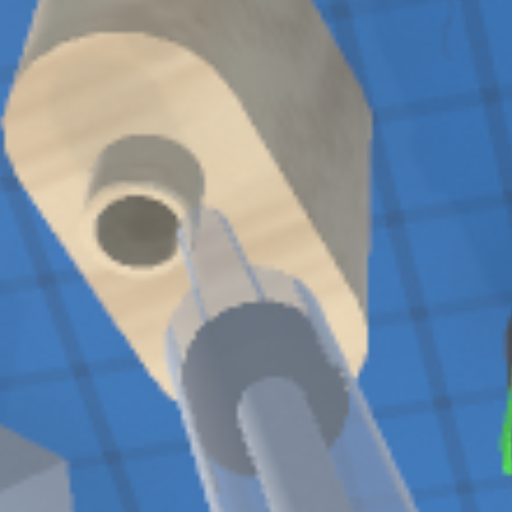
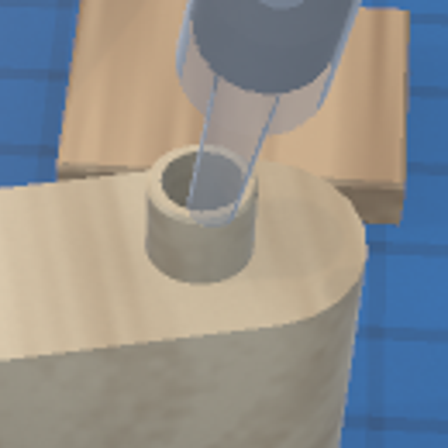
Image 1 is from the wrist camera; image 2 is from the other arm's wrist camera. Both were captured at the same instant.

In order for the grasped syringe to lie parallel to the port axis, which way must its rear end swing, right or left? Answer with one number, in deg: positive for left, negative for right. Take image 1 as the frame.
11
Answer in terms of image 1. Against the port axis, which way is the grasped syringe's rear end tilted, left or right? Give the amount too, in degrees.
11° right
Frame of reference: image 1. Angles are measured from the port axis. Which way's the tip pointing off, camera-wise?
Away from the camera.
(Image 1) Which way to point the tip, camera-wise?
Toward the camera.
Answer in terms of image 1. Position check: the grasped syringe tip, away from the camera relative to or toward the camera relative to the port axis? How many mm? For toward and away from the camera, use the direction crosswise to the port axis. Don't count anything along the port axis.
3.4 mm toward
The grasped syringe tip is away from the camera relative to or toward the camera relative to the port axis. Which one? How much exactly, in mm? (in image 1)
3.4 mm toward
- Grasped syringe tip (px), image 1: (203, 230)
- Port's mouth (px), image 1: (138, 232)
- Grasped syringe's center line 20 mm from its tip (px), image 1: (243, 335)
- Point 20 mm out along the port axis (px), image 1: (111, 379)
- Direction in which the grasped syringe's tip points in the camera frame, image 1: [-0.23, -0.34, 0.91]
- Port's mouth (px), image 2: (202, 181)
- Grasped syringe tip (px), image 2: (212, 205)
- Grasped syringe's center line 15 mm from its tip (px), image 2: (241, 108)
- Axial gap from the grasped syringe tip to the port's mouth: 3.1 mm
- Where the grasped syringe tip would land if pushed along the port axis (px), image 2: (210, 231)
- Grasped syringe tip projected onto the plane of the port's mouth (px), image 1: (206, 209)
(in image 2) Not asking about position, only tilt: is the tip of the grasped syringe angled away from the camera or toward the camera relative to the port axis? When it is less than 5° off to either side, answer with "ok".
Away
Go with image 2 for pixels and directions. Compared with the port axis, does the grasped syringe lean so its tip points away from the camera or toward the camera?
Away
